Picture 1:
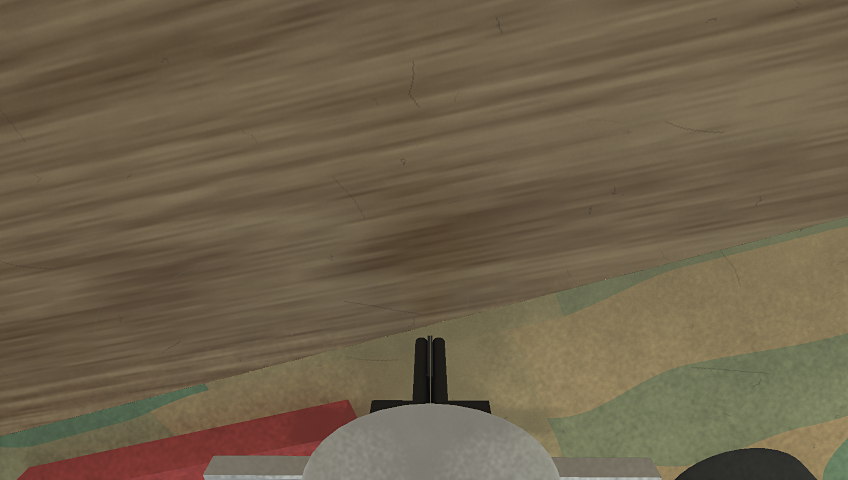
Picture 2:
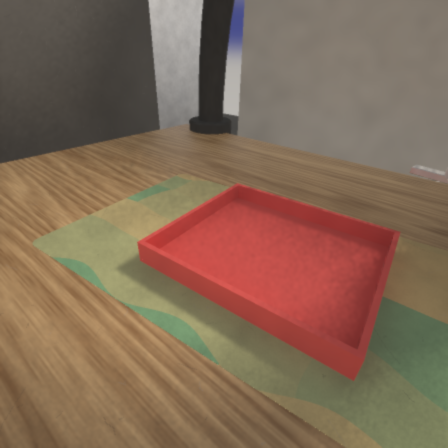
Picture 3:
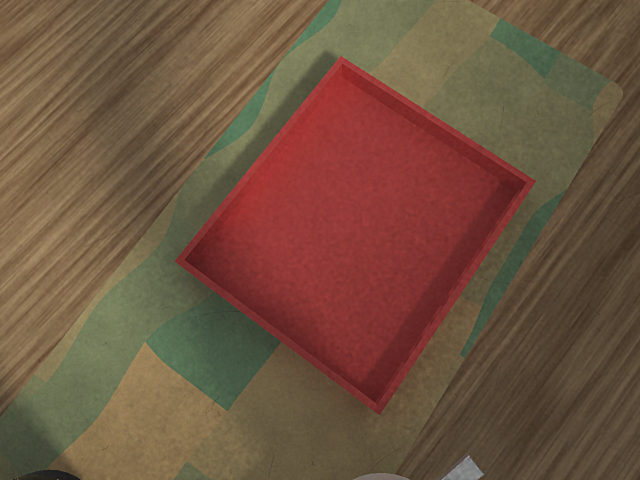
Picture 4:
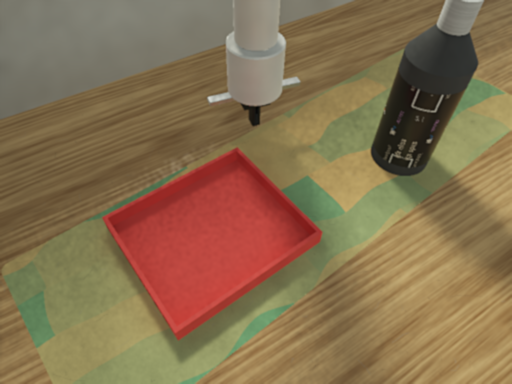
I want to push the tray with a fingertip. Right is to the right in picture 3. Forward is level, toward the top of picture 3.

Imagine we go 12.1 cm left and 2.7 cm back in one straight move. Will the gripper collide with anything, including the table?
Yes
